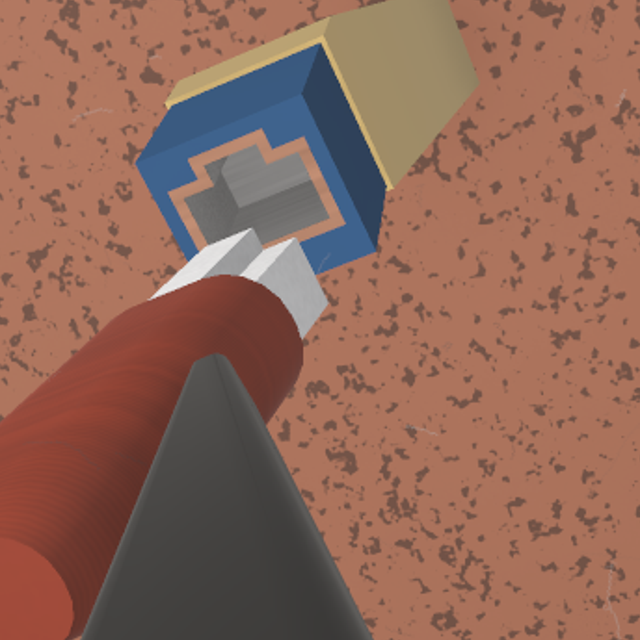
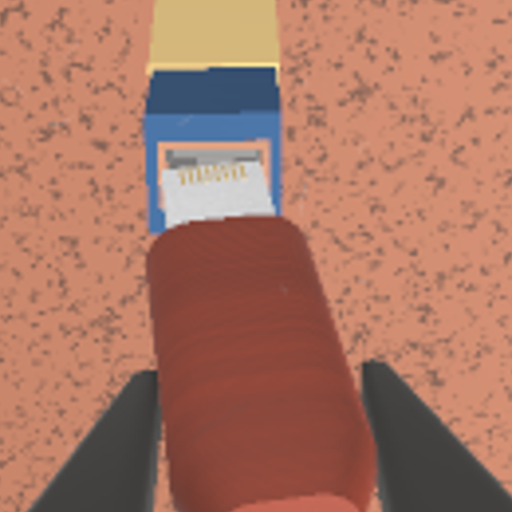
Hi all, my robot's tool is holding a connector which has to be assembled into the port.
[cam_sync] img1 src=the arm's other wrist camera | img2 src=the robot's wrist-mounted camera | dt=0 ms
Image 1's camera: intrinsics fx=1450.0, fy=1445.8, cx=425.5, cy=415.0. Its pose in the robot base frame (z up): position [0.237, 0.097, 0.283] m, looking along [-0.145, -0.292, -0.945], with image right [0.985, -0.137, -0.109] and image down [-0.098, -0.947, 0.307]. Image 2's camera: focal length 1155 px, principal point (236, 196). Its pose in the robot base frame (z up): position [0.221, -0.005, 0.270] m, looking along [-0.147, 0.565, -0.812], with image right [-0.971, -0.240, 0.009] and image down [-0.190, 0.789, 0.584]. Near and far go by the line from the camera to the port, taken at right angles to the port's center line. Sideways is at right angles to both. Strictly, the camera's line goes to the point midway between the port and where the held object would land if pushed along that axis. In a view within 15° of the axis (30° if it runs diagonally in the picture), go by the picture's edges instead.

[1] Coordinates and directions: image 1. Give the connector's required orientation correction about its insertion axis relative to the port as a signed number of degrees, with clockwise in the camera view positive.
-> 2°

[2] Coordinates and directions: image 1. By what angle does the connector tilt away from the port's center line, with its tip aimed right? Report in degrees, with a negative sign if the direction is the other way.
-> 10

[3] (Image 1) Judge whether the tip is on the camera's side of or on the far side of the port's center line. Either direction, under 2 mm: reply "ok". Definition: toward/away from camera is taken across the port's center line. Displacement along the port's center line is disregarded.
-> far side

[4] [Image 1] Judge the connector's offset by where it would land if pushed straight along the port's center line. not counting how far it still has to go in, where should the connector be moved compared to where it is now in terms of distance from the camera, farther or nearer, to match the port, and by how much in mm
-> nearer, 2.5 mm
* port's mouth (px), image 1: (257, 208)
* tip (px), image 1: (257, 291)
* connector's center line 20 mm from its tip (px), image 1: (180, 378)
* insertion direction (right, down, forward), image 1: [0.03, -0.48, 0.88]
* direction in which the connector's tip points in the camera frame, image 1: [0.19, -0.41, 0.89]
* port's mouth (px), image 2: (214, 175)
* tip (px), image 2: (211, 188)
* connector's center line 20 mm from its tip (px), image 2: (233, 286)
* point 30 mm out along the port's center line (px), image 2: (211, 286)
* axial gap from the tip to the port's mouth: 12.4 mm
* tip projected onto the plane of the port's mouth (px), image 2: (212, 149)
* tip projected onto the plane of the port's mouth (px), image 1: (274, 240)
